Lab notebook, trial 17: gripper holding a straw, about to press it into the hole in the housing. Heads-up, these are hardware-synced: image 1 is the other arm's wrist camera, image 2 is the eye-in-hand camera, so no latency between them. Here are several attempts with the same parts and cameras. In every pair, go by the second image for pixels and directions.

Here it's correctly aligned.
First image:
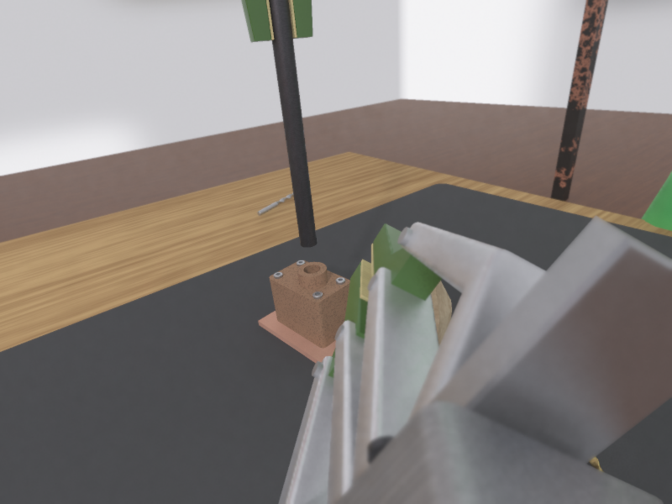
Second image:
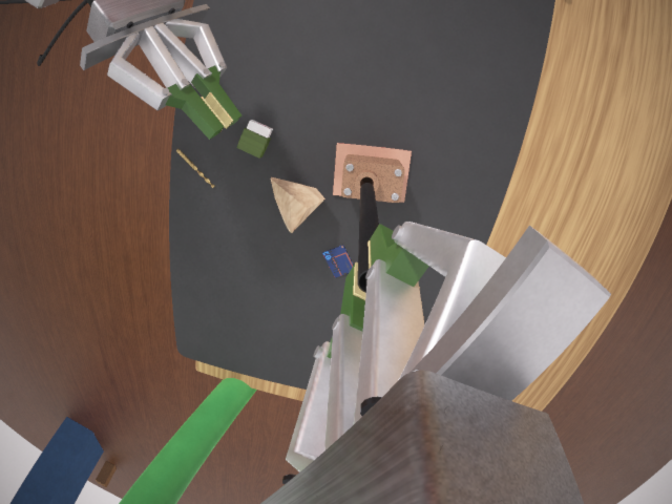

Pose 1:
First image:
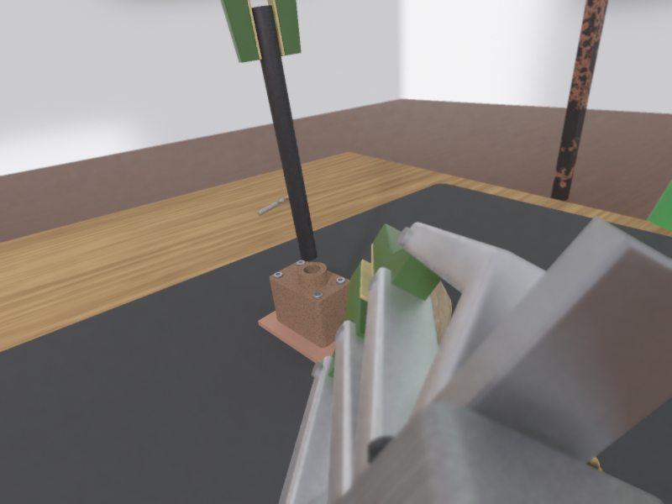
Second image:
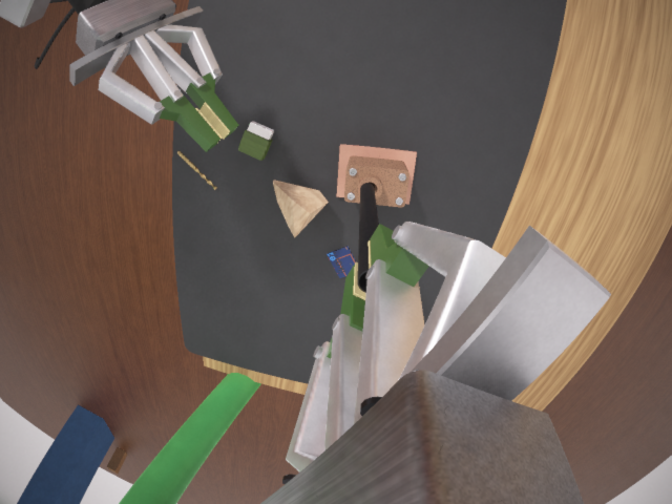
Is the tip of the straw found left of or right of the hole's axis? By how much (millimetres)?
2.3 mm left
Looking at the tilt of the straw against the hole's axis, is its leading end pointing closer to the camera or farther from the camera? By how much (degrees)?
3° farther
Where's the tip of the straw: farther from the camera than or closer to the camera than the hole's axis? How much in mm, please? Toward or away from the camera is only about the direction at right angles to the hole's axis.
3.1 mm closer

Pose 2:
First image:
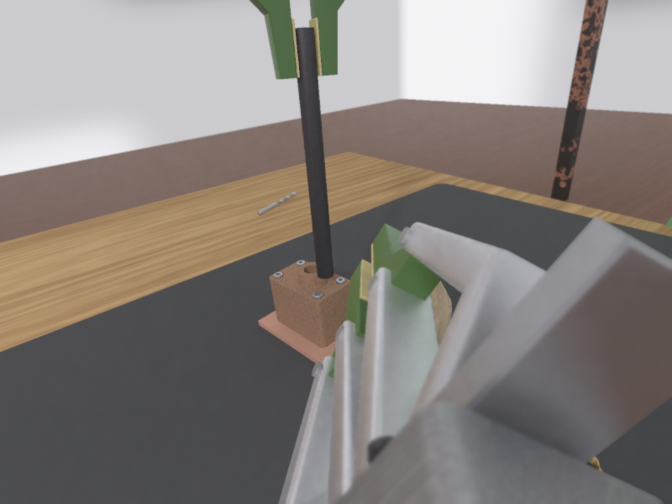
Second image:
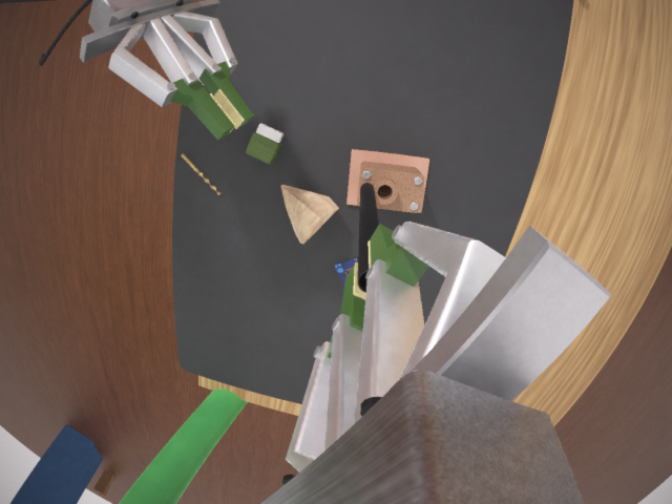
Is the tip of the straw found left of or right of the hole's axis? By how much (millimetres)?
13.5 mm left
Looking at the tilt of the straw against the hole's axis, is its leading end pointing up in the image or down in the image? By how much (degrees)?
2° up
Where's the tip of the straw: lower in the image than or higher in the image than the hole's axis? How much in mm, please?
1.8 mm higher

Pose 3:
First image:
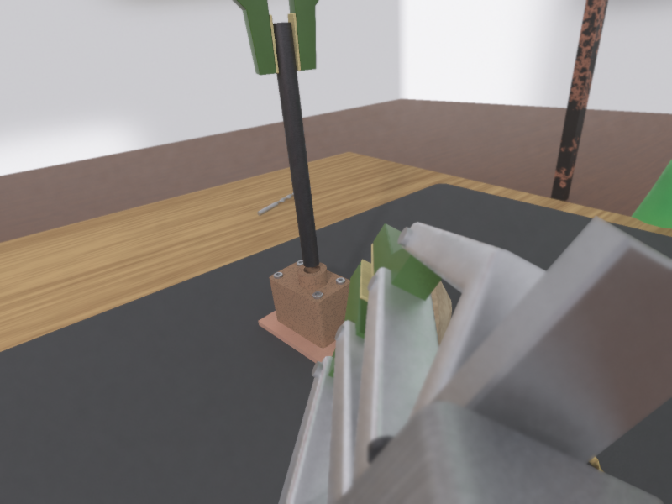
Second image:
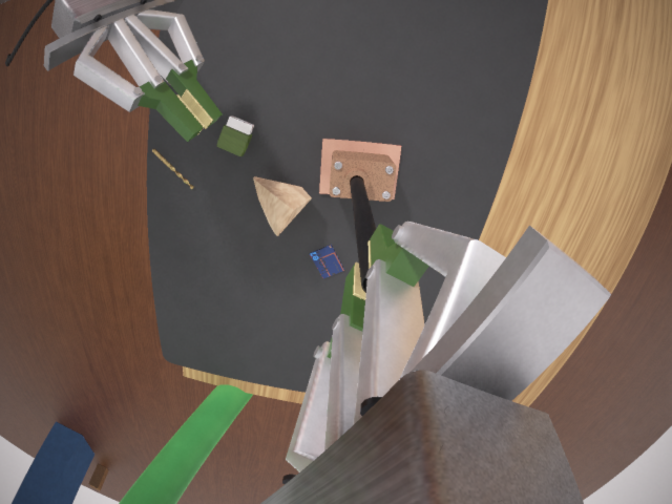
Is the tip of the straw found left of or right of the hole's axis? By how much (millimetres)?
0.0 mm
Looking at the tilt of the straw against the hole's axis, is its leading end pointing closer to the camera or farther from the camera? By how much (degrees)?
0°
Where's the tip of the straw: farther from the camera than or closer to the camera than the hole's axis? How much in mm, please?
0.1 mm farther

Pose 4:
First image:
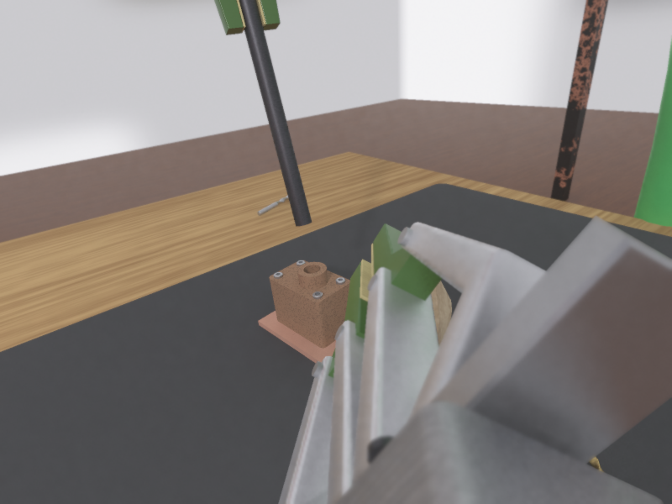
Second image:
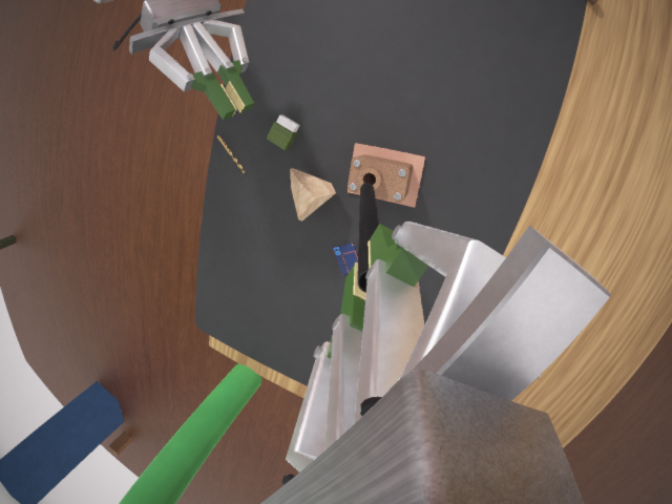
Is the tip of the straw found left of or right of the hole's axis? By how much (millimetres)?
5.1 mm right
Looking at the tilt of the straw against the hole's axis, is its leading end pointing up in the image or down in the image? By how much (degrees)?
5° up
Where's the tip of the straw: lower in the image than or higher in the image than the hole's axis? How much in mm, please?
3.5 mm lower

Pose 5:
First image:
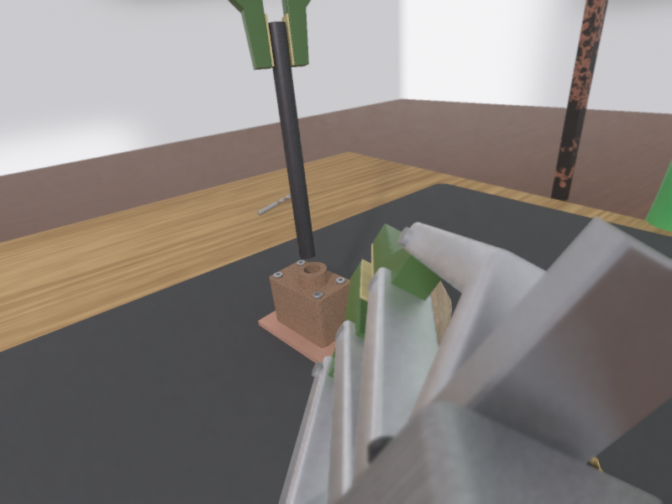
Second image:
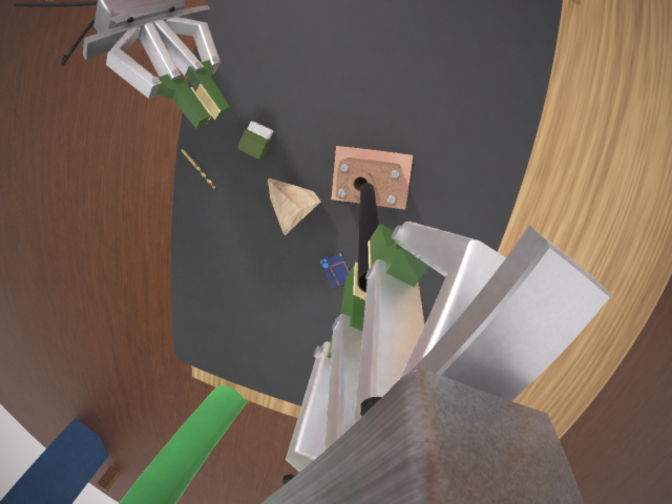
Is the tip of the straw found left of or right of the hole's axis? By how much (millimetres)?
5.6 mm right
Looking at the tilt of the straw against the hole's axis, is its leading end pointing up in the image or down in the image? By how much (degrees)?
5° up
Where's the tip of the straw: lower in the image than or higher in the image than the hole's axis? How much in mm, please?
2.9 mm lower
